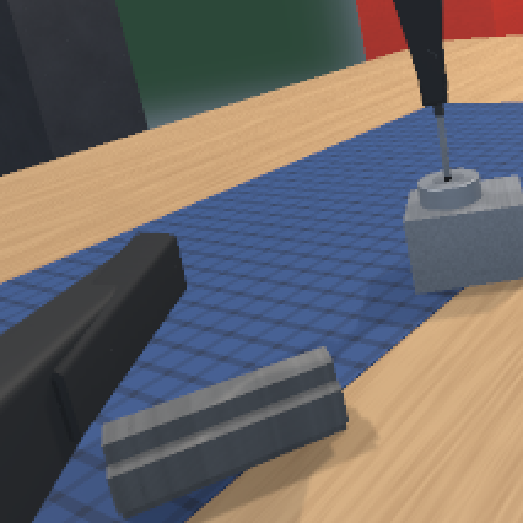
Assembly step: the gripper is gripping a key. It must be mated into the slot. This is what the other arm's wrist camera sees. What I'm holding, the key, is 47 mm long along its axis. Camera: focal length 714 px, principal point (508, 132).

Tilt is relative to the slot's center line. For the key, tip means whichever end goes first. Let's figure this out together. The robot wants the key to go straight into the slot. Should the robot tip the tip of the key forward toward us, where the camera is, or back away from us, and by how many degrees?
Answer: Forward toward us, 11.6 degrees.
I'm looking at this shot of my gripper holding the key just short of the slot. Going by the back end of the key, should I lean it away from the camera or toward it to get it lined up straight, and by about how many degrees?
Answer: Away from the camera, 11.6°
